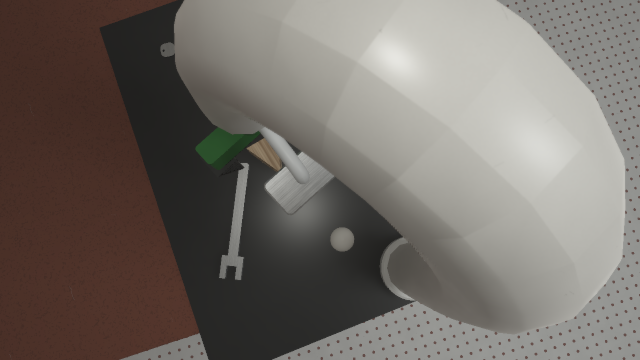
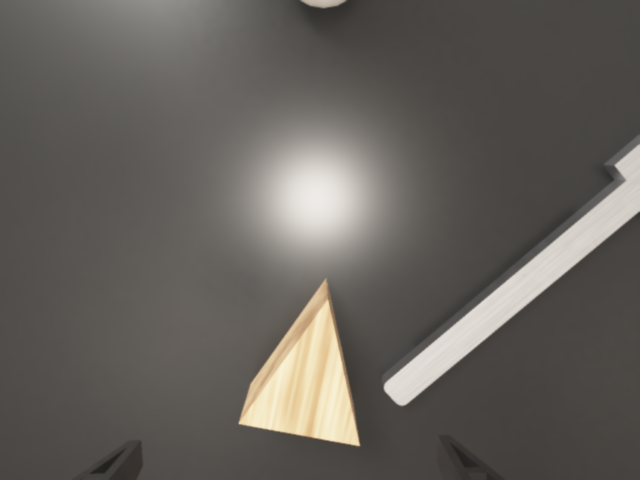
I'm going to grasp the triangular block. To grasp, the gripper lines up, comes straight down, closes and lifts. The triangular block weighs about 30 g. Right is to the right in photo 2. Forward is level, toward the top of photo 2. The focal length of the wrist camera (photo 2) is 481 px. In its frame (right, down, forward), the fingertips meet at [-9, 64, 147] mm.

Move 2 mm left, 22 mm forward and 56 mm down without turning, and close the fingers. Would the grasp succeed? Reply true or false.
true

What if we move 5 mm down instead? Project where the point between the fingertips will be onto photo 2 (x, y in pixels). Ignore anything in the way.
[290, 441]
